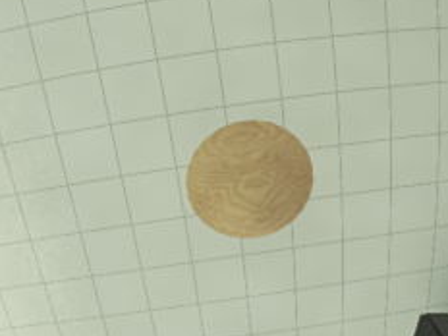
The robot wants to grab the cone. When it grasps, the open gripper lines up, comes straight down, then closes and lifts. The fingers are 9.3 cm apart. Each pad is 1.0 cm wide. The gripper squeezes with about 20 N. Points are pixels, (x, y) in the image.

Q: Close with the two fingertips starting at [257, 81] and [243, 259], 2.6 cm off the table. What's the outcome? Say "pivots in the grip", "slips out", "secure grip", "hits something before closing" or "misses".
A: slips out
